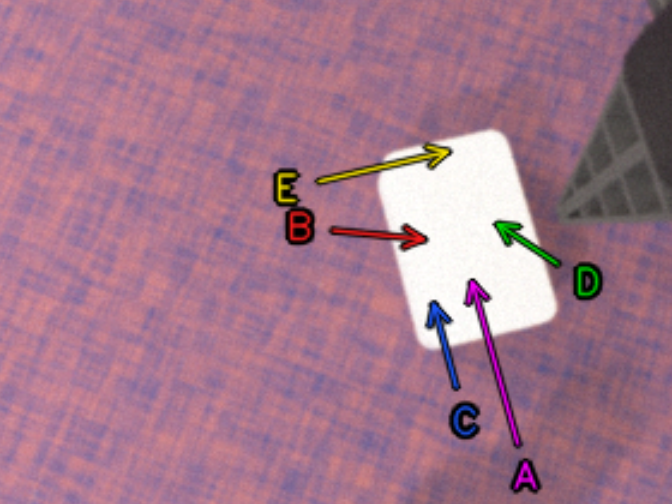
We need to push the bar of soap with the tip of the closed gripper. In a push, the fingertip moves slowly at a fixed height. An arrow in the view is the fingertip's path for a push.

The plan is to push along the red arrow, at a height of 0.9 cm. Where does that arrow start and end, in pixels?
From (332, 230) to (423, 239)

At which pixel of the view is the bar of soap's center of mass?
(461, 241)

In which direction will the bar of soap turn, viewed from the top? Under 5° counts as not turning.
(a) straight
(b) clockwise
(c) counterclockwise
a
